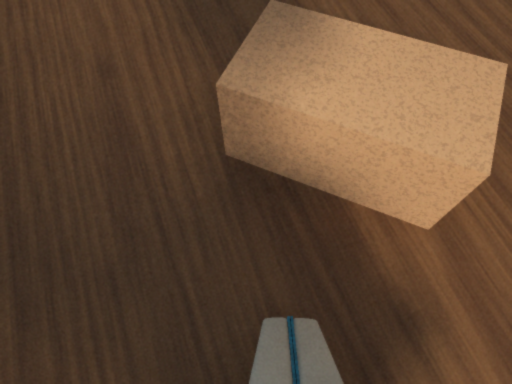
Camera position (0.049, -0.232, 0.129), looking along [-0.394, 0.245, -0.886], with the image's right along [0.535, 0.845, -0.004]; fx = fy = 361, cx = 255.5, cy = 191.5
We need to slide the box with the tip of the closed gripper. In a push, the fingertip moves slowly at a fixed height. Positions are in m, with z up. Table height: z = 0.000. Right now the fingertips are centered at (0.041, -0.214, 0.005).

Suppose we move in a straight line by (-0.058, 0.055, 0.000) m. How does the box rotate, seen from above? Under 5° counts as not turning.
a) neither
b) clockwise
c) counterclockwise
b
